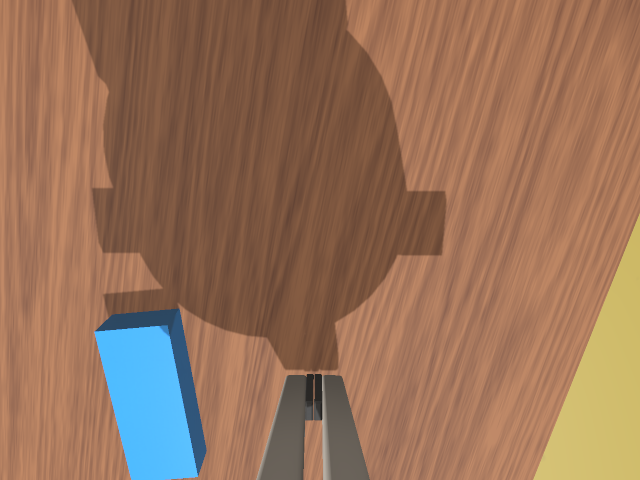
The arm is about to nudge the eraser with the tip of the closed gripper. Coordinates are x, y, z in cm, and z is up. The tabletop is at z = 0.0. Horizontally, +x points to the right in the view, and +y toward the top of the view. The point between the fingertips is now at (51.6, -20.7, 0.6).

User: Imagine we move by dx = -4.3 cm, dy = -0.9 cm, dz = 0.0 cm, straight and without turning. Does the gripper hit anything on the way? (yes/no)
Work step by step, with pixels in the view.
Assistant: Path of the gripper's tip: (314, 382) to (175, 408)
Height above the table: 0.6 cm to 0.6 cm
After 3.1 cm, a finger hits the eraser at (184, 419).
Answer: yes

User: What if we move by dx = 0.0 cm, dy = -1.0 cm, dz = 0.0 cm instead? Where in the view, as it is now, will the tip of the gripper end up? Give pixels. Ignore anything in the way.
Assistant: (314, 409)
